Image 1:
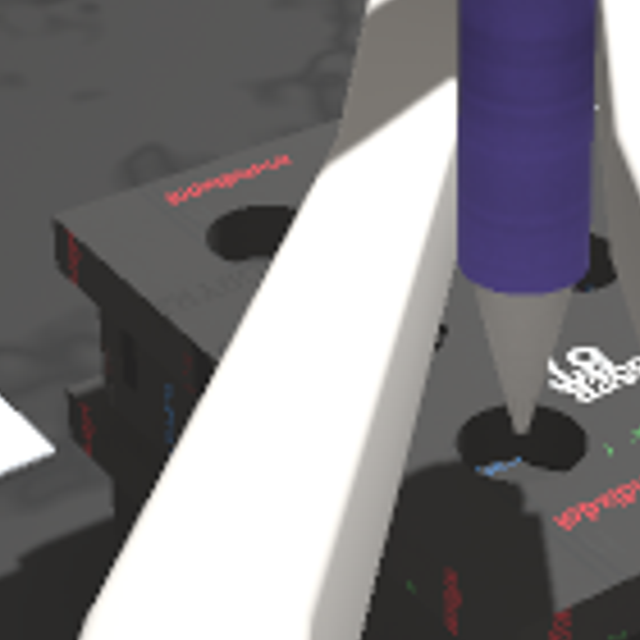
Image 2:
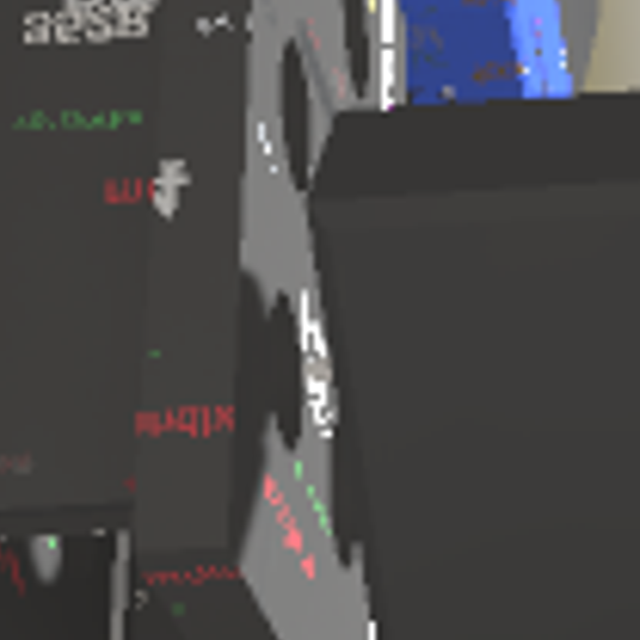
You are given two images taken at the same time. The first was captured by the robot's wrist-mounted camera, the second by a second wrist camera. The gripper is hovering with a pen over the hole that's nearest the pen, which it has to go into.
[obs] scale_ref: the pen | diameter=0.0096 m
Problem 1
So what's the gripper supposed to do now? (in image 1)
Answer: It's lined up and straight, so slide it straight in.
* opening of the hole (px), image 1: (521, 442)
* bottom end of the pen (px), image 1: (521, 429)
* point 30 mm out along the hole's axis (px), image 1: (525, 93)
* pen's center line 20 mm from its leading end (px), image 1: (524, 201)
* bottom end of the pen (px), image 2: (305, 370)
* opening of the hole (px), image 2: (286, 371)
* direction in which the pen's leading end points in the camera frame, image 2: [-1.00, 0.06, 0.03]
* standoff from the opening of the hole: 1.2 mm
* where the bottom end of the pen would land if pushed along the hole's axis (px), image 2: (286, 371)
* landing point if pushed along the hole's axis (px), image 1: (521, 442)
